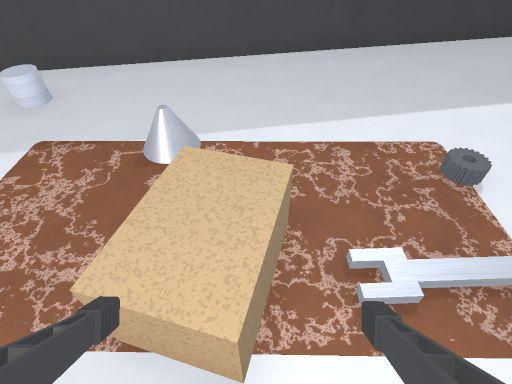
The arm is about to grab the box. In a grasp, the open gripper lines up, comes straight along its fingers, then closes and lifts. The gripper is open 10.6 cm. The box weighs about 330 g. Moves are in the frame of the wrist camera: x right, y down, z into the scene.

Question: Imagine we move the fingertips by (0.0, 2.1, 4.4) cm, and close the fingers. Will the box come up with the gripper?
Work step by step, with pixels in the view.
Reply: Open fingertips: (153, 317) and (333, 320)
Their height above the table: 7.2 cm
Way in: a finger hits the box at (144, 313).
Answer: No

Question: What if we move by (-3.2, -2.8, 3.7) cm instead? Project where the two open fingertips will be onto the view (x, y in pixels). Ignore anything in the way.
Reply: (94, 236) and (280, 239)

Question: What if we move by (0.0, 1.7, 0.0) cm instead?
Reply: (120, 349) and (361, 355)

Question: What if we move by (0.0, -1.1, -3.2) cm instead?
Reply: (76, 316) and (396, 323)

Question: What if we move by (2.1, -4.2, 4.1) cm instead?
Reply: (188, 210) and (371, 212)

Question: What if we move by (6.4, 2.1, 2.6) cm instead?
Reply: (262, 331) and (464, 335)

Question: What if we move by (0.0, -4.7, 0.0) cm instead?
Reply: (120, 204) and (361, 207)

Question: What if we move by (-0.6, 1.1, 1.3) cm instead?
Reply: (120, 323) and (338, 327)

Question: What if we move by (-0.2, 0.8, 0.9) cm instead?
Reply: (125, 319) and (349, 323)
